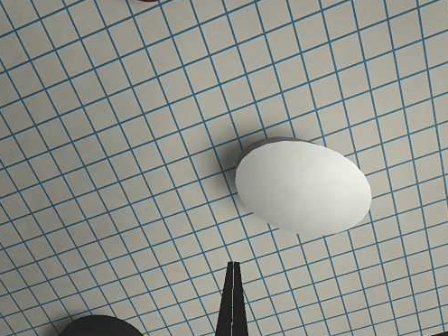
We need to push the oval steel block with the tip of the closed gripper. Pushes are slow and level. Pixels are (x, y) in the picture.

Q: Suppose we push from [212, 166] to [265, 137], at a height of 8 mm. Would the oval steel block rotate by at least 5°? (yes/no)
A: yes
